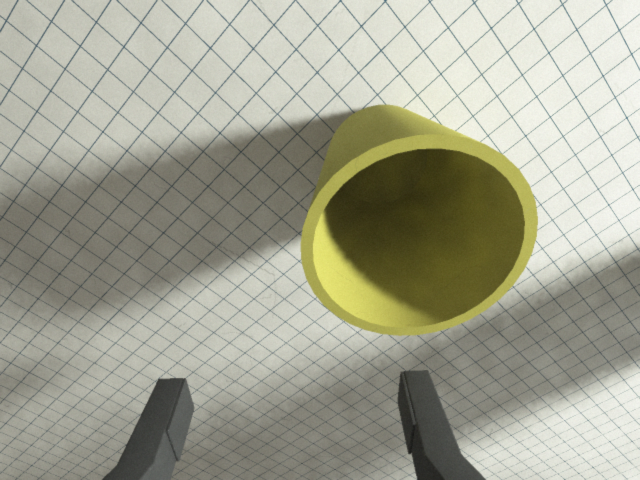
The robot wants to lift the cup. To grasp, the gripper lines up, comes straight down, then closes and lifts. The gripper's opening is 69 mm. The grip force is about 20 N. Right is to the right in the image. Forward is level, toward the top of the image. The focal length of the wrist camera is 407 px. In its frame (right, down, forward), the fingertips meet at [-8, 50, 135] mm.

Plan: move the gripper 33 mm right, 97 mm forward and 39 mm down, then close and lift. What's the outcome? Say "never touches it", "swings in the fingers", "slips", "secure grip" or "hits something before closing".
never touches it

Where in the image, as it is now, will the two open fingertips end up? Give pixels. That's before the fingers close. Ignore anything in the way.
[283, 59] and [519, 51]

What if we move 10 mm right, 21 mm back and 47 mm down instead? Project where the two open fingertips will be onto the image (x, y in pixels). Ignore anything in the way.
[247, 335] and [398, 331]

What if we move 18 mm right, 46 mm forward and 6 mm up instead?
[225, 296] and [490, 288]
